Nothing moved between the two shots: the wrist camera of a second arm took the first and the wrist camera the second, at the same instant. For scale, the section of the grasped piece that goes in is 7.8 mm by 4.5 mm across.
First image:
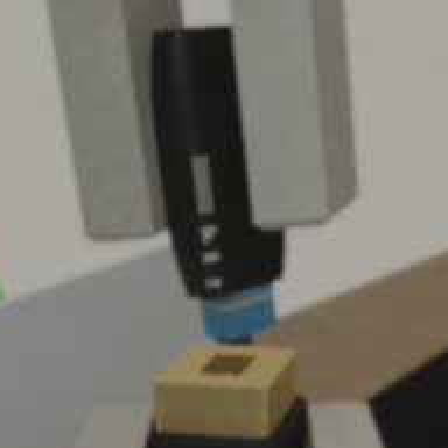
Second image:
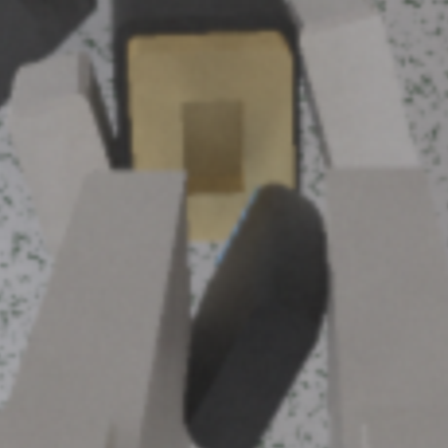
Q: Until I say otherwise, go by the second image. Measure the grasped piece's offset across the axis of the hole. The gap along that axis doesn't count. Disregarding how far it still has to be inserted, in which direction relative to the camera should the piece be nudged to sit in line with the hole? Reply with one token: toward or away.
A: toward
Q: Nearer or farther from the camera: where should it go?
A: nearer
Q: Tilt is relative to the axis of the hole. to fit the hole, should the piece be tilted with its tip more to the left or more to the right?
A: left
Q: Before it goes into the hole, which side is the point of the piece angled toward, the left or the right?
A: It's angled toward the right.
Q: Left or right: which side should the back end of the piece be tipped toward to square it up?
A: Right
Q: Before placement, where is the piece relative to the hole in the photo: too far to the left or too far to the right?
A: It's too far to the right.
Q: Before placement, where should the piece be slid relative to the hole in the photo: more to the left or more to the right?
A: It should be slid more to the left.
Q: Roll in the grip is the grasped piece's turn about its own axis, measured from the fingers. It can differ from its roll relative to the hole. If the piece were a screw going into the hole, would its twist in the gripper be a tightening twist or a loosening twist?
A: It would be a tightening twist of 29.0 degrees.
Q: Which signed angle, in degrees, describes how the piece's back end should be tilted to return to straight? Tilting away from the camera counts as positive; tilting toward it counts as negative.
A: +2.0°
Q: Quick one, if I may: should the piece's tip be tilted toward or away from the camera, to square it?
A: Toward
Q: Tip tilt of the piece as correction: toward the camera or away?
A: As correction, the tip should be tilted 2.0° toward the camera.
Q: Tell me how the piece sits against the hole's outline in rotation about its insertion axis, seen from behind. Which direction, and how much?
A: Clockwise, 29.0 degrees
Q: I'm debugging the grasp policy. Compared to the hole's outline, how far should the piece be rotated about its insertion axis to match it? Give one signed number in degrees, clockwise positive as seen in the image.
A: -29.0°
